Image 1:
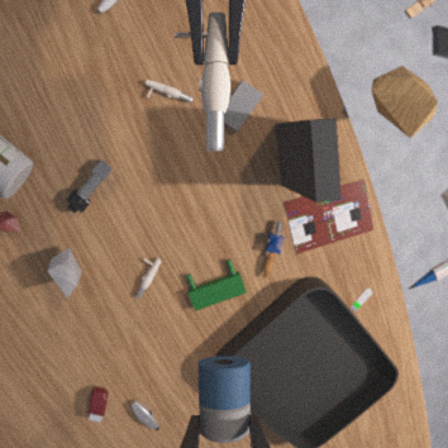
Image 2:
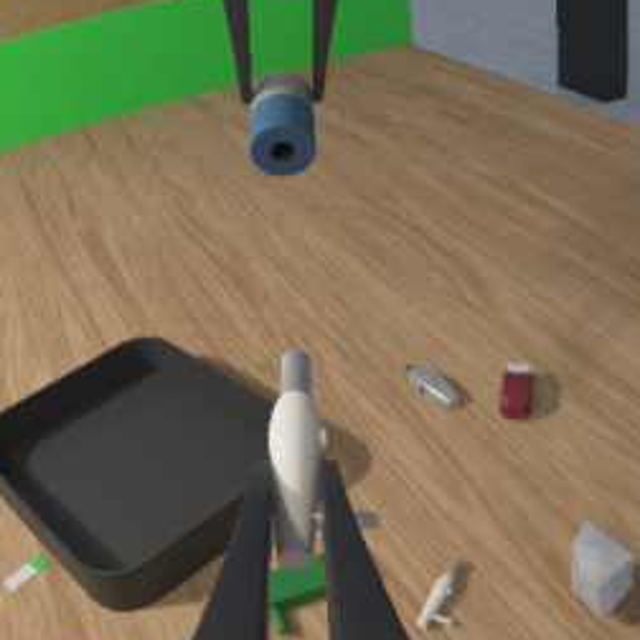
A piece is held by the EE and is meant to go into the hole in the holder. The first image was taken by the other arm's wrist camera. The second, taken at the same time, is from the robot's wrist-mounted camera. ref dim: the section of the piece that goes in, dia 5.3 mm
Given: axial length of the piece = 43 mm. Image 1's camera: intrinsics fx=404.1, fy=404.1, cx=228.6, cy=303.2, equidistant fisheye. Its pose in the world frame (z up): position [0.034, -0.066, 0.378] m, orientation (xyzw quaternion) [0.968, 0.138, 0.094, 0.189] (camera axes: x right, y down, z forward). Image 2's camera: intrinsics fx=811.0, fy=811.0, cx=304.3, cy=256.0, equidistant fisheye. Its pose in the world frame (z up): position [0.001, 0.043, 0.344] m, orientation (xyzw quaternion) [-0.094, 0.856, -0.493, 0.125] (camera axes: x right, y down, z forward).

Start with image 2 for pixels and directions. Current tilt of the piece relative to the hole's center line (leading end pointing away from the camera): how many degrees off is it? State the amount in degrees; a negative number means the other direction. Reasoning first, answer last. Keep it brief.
Leading end at [296, 357]
30 mm back along its center line: [295, 487]
If it were straight, that would be at [300, 507]
The difference has a component of 16.7 px towards the camera
At about 2.91 px/mm, that's 16.7 / 2.91 = 5.7 mm
Its rear end leans asin(5.7 / 30) = 11° that way, so its leading end points away from the camera
Final answer: 11

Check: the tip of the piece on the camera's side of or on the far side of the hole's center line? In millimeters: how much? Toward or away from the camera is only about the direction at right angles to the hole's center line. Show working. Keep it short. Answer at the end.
Image 2: leading end at [296, 357], hole at [282, 151]
Image 1: leading end at [214, 150], hole at [223, 361]
Let g be the gap along the axis, d the offset away from image 2's camera, and s the offset to the right in image 2
s ≈ 2.1 mm
In image 2 it looks 36.5 mm out along the axis: 0.62 g + 0.78 d - 0.01 s = 36.5
In image 1 it looks 60.1 mm out along the axis: 0.97 g + 0.25 d = 60.1
Solving: g = 62.7 mm, d = -3.1 mm
Final answer: camera's side, 3.1 mm

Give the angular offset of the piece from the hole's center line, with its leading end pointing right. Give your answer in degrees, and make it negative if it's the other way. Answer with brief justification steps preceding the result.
Leading end at [296, 357]
30 mm back along its center line: [295, 487]
If it were straight, that would be at [300, 507]
The difference has a component of 4.6 px left
At about 6.47 px/mm, that's 4.6 / 6.47 = 0.7 mm
Its rear end leans asin(0.7 / 30) = 1° that way, so its leading end points right
Final answer: 1
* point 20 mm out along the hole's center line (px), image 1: [223, 296]
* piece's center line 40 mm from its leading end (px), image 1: [216, 24]
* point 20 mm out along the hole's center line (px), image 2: [283, 208]
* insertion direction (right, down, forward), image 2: [-0.03, -0.72, 0.70]
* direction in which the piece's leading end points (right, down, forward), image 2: [0.00, -0.57, 0.82]
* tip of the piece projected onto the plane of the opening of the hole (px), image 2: [291, 140]
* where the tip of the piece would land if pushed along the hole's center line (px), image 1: [216, 364]

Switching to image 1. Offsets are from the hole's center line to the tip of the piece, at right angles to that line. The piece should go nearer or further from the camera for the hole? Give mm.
Further, 3.2 mm.

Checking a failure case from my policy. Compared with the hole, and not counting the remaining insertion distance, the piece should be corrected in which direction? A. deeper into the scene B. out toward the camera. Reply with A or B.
A
